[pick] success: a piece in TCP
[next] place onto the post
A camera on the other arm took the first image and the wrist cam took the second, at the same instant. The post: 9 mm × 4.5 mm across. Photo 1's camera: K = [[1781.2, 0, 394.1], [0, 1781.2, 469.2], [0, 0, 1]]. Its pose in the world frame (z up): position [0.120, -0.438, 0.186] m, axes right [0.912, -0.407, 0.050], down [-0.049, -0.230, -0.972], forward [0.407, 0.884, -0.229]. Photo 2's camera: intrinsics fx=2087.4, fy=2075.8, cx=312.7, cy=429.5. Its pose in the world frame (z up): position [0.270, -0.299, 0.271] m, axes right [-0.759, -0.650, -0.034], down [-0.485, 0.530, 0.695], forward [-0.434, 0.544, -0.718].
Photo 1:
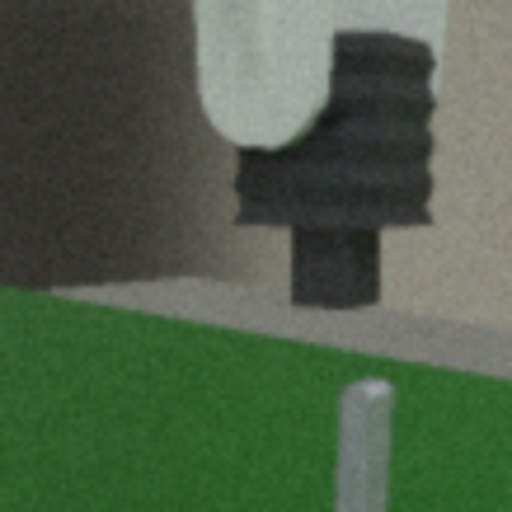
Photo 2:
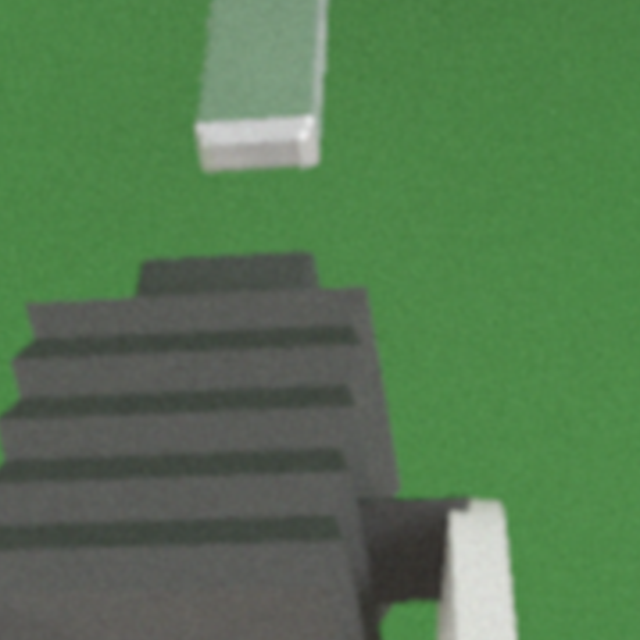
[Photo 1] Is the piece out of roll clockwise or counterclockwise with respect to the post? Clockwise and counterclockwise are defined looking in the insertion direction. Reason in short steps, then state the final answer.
Across its leading end, its midline runs from [306, 304] to [366, 306]
Matched to the post, that would run from [307, 304] to [365, 306]
So it's rolled about 2° counterclockwise
Answer: counterclockwise
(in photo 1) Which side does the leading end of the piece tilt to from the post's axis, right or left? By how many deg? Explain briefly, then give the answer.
Leading end at [336, 305]
30 mm back along its center line: [338, 80]
If it were straight, that would be at [346, 80]
The difference has a component of 8.1 px left
At about 7.54 px/mm, that's 8.1 / 7.54 = 1.1 mm
Its tail end leans asin(1.1 / 30) = 2° that way, so its leading end points right
Answer: right, 2°
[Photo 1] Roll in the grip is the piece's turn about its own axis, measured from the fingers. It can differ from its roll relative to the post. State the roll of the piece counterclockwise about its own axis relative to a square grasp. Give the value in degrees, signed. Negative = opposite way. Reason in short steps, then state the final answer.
Across its leading end, its midline runs from [306, 304] to [366, 306]
Square in the fingers, that would run from [308, 304] to [364, 307]
So it's rolled about 9° counterclockwise
Answer: 9
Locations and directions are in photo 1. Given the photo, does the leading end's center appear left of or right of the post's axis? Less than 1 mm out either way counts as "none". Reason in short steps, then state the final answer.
Leading end at [336, 305], post at [366, 383]
Gap along the axis ≈ 9.9 mm
Pushed straight on, it lands at [333, 377]
Its miss has a component of 33.8 px left
Scale that way ≈ 7.33 px/mm
Offset = 33.8 / 7.33 = 4.6 mm
Answer: left
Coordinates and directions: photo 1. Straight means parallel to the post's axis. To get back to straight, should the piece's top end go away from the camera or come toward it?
Toward
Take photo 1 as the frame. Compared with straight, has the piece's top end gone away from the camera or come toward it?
Away
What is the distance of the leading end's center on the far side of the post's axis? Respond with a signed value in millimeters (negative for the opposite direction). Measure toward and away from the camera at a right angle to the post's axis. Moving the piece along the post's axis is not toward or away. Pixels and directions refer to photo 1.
3.5
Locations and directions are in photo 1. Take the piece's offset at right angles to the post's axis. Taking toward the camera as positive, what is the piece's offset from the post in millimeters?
-3.5 mm
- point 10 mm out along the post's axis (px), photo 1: [370, 310]
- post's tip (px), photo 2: [256, 153]
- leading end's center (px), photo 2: [236, 293]
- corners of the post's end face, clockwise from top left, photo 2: [202, 139], [305, 132], [309, 168], [208, 174]
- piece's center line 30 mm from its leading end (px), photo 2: [187, 612]
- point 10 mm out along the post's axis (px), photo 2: [249, 235]
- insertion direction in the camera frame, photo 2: [0.03, -0.70, 0.72]
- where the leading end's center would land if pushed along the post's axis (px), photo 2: [243, 212]
